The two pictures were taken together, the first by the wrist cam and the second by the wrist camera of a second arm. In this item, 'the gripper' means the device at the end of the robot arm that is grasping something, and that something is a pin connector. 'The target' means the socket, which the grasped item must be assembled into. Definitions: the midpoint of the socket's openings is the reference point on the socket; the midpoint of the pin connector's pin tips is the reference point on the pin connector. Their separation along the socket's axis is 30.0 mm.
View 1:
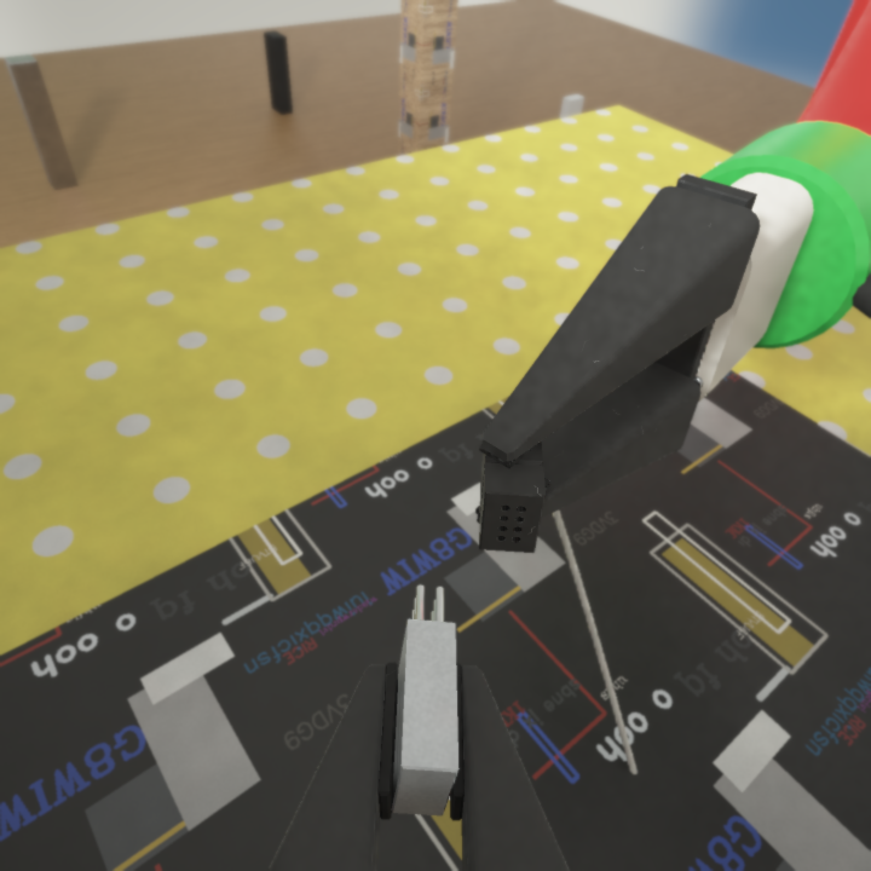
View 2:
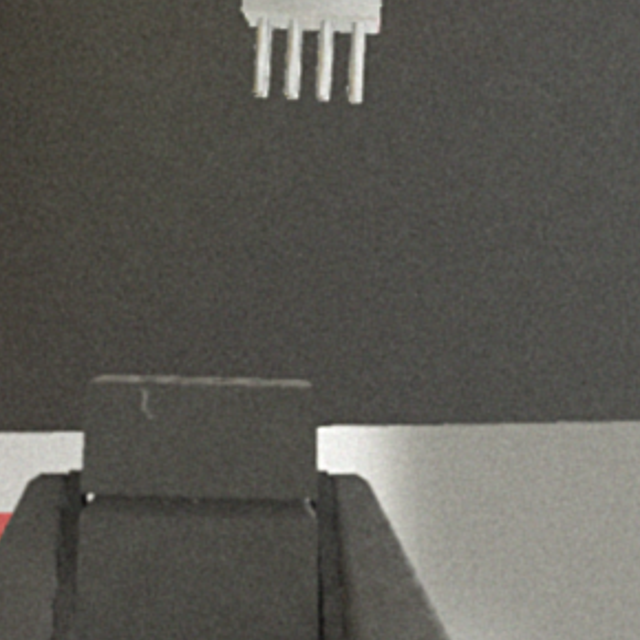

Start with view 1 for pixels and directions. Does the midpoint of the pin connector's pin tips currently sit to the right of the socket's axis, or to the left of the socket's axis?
Left
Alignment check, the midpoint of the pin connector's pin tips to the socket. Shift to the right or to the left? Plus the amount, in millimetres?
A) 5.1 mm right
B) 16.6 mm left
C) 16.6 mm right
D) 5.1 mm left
C
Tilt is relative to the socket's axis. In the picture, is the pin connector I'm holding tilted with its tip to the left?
Yes
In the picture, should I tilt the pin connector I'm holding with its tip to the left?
No
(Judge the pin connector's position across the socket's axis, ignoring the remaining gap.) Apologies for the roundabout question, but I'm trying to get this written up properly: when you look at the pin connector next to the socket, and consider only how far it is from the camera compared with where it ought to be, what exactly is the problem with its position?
It's too close to the camera
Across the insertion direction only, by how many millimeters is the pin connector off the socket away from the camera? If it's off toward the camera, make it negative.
-11.2 mm
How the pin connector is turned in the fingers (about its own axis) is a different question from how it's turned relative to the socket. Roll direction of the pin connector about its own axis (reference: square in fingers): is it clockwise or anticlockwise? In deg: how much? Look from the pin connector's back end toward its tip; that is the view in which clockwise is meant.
Clockwise, 7°
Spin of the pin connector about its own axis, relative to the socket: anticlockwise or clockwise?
Clockwise
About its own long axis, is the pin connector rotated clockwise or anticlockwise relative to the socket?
Clockwise
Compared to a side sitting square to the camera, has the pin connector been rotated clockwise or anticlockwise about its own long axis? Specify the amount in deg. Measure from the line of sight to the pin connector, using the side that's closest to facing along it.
Clockwise, 7°
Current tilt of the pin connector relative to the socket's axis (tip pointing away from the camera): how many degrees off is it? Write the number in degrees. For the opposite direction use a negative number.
3
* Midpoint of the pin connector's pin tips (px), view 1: (426, 606)
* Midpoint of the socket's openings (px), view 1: (510, 524)
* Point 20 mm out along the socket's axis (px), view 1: (512, 599)
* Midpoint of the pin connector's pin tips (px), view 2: (306, 96)
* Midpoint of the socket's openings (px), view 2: (202, 380)
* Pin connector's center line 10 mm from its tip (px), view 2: (312, 8)
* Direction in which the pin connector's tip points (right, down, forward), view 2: [-0.08, 0.98, -0.17]
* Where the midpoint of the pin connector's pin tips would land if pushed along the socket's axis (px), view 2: (305, 375)
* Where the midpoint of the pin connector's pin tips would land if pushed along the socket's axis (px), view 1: (436, 488)
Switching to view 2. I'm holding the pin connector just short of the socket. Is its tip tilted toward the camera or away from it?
Away from the camera.
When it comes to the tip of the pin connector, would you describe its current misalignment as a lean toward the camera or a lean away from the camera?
Away
